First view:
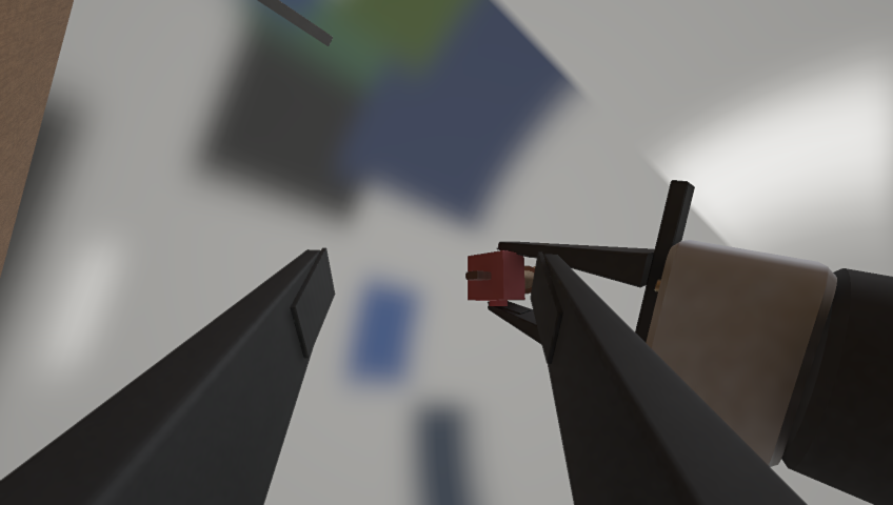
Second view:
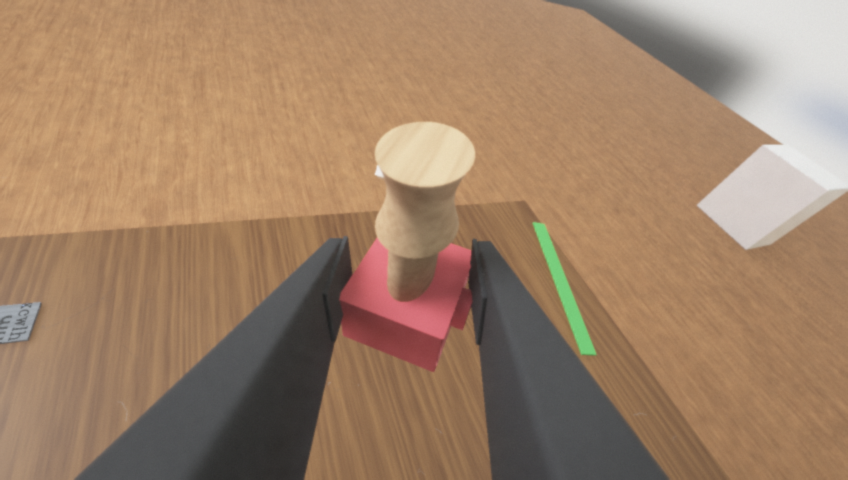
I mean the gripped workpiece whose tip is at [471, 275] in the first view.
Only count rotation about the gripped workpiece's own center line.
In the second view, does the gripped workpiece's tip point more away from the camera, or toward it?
Away
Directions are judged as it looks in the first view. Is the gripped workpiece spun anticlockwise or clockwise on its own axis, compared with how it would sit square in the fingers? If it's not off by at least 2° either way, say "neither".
Anticlockwise
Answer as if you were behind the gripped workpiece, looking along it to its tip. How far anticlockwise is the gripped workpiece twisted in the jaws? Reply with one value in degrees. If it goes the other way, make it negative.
-19.3
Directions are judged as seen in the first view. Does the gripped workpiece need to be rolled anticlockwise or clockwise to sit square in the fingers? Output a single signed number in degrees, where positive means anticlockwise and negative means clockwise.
-19.3
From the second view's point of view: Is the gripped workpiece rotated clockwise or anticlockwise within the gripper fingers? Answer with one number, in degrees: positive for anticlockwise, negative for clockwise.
-19.3
